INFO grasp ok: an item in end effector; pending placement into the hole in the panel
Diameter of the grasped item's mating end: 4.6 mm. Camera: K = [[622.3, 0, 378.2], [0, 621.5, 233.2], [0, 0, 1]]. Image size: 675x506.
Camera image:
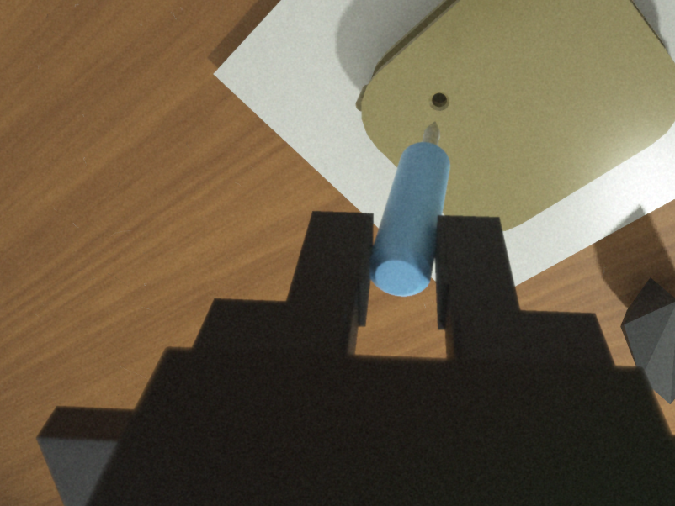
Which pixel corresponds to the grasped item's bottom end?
(434, 122)

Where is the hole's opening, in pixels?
(439, 101)

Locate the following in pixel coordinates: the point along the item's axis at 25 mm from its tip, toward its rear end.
(424, 164)

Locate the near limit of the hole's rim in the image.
(440, 94)

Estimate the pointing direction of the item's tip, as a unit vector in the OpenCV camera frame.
[0.18, -0.58, 0.80]

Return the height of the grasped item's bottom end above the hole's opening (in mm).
23.7

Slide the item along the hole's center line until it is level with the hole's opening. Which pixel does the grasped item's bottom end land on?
(441, 89)

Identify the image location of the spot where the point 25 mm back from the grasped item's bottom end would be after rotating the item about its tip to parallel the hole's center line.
(426, 165)

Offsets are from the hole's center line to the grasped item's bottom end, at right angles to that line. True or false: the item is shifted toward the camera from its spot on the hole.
True

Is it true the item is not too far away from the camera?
Yes

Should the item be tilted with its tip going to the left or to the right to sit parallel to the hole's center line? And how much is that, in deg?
1° left
